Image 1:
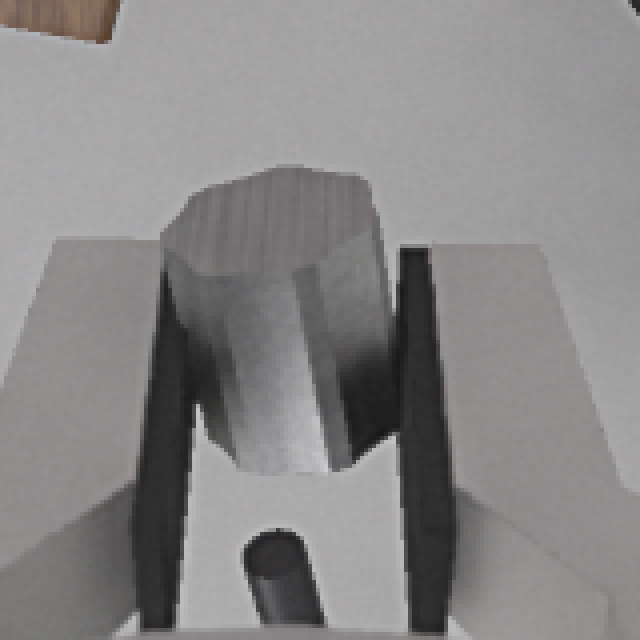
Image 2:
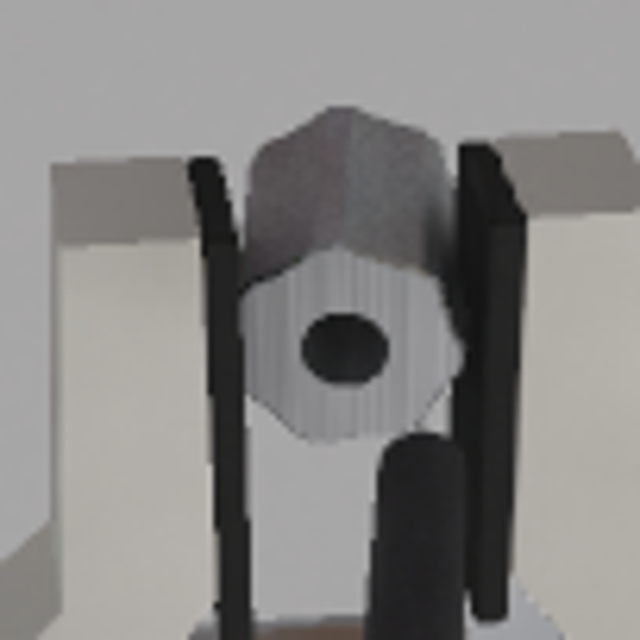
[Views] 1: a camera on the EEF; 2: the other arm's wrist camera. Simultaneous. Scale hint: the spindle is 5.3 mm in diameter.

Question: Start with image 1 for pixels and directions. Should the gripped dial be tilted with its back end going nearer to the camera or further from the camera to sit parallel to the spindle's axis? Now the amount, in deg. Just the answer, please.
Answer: Nearer, 6 deg

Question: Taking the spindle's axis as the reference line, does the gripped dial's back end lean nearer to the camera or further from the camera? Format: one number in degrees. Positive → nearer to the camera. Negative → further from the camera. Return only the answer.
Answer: -6

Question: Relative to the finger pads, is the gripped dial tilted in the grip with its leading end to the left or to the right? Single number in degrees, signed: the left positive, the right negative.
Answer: -10

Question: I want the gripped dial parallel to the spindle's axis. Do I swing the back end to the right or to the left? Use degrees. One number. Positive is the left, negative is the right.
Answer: 3

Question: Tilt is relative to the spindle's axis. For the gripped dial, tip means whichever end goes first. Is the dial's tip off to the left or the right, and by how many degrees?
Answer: The left, 3°

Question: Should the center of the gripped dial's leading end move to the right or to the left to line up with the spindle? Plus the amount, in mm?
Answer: Left, 5 mm
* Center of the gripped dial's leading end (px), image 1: (308, 416)
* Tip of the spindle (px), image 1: (273, 553)
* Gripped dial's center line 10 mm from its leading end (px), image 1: (286, 304)
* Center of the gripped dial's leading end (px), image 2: (345, 350)
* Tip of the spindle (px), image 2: (422, 470)
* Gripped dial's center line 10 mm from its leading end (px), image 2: (349, 264)
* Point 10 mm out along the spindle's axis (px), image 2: (427, 389)
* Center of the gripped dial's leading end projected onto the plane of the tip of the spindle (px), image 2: (332, 457)
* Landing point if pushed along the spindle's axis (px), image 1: (339, 539)

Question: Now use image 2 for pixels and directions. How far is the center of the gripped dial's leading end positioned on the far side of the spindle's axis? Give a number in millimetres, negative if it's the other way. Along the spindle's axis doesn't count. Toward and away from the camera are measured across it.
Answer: 0
